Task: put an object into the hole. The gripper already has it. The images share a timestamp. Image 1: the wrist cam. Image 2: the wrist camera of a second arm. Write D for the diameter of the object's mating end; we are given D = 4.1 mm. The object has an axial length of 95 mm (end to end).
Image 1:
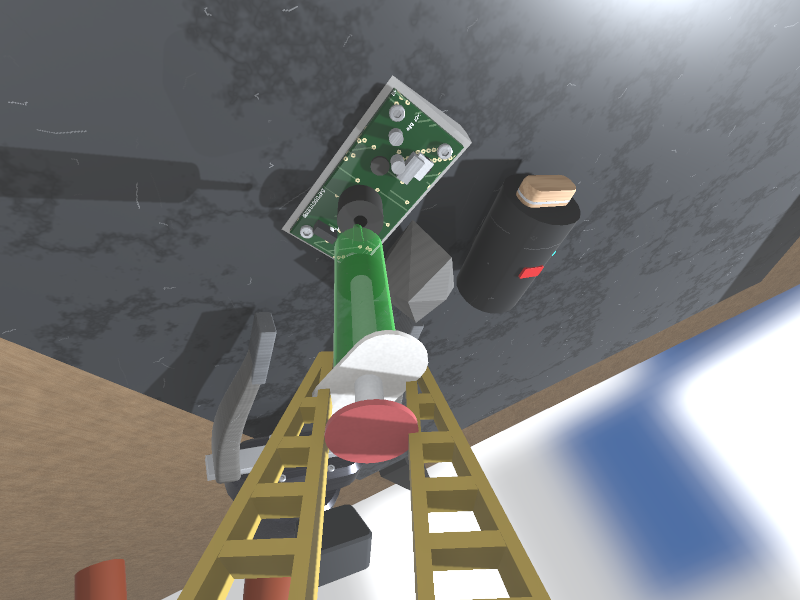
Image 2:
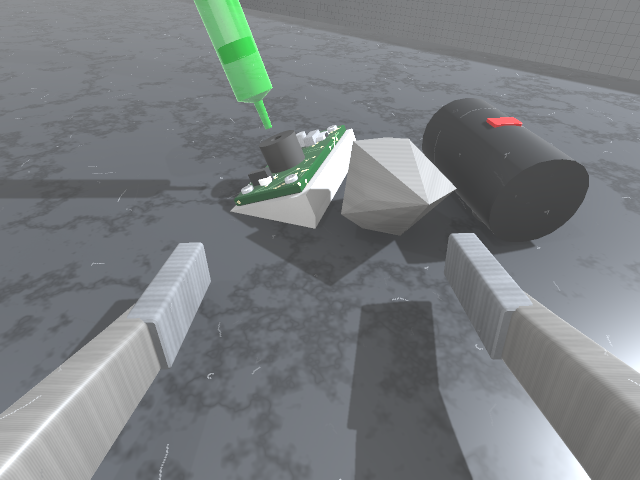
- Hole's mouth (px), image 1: (360, 221)
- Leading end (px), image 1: (357, 227)
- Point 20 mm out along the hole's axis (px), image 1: (360, 249)
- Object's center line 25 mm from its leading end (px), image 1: (359, 262)
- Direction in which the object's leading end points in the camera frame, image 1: [-0.11, -0.60, 0.79]
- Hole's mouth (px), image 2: (276, 138)
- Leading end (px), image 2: (268, 127)
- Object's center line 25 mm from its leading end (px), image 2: (246, 73)
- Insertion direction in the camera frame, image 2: [0.36, 0.81, 0.46]
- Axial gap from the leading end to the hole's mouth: 5.6 mm
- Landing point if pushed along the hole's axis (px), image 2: (273, 139)
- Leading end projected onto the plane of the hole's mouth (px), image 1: (357, 220)

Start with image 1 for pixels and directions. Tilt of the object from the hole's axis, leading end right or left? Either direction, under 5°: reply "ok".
ok

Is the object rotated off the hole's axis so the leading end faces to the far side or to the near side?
Far side

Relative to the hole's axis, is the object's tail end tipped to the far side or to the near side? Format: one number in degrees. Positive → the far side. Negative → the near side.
-3

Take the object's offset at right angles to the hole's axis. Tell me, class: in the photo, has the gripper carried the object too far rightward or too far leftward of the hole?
It has carried it too far leftward.

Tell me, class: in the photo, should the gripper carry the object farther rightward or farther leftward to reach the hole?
It should carry it farther rightward.

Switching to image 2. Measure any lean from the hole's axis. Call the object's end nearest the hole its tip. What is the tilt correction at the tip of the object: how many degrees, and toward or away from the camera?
3° away from the camera

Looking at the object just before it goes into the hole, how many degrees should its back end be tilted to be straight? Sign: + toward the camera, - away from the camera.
+3°
